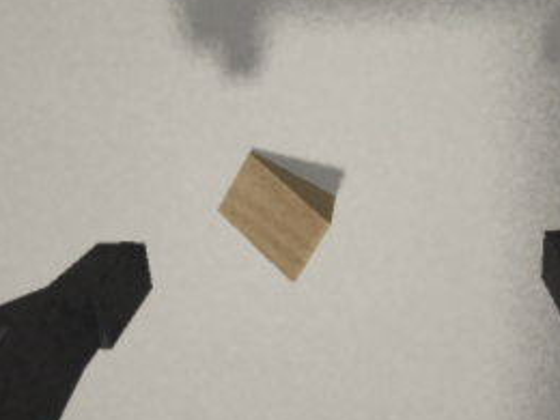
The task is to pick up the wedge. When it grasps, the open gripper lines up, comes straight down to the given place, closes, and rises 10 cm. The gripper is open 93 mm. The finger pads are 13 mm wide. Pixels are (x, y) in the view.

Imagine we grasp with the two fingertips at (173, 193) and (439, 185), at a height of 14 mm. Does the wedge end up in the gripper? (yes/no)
no
